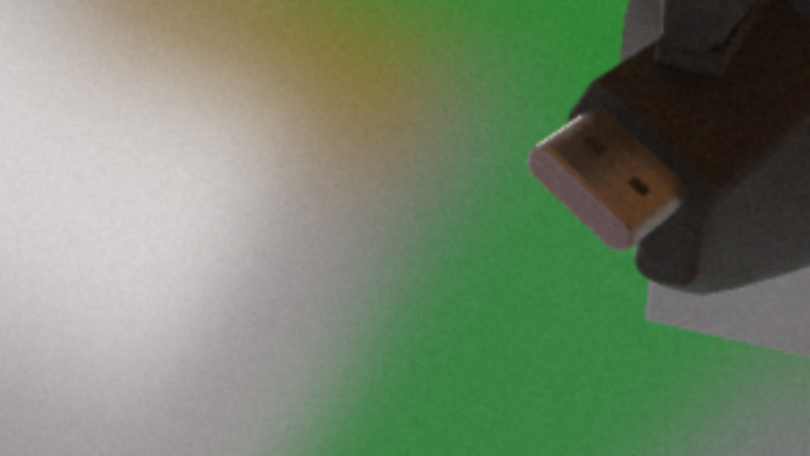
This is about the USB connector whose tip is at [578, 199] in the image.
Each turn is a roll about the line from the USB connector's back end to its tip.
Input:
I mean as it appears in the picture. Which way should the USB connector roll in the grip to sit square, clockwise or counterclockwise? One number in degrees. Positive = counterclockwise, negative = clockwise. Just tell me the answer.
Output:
28.3
